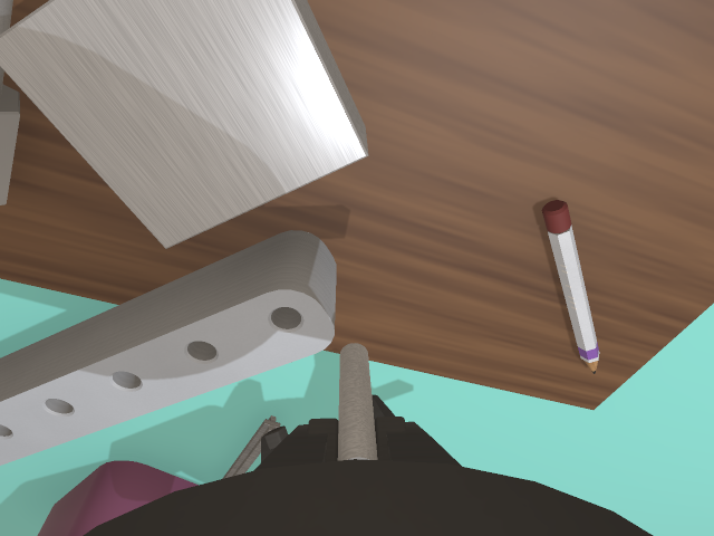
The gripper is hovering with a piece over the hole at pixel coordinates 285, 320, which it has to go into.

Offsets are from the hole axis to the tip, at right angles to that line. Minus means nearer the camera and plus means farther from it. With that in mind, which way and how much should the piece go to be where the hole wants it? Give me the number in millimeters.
-2 mm
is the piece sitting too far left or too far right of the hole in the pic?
too far right
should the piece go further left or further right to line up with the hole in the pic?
further left
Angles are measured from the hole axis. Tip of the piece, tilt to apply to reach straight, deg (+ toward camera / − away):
15°
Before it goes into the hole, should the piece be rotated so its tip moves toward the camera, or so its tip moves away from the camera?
It should be rotated so its tip moves toward the camera.
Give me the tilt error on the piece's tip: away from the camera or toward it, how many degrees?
Away from the camera, 15°
